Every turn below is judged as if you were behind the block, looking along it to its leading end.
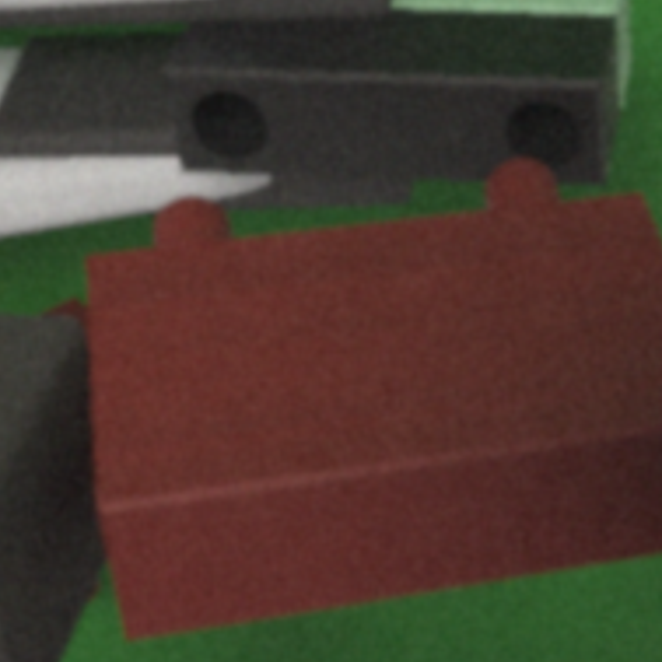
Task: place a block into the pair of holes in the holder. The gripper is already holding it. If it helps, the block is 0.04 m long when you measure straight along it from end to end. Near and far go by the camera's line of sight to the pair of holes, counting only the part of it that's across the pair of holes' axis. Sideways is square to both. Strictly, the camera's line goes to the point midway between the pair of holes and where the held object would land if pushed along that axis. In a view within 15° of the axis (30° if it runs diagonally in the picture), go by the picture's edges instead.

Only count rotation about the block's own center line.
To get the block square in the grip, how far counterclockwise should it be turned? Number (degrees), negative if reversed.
2.2
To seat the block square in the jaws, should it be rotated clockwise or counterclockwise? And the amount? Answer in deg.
Counterclockwise, 2.2°
